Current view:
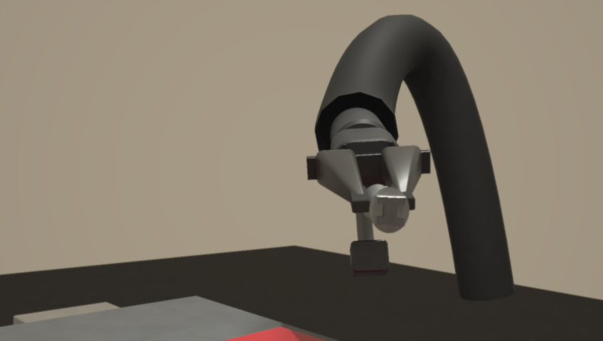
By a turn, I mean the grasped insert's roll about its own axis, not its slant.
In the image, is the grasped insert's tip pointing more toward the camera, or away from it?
Toward
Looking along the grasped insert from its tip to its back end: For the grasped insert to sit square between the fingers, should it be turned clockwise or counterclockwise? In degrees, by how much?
5° counterclockwise
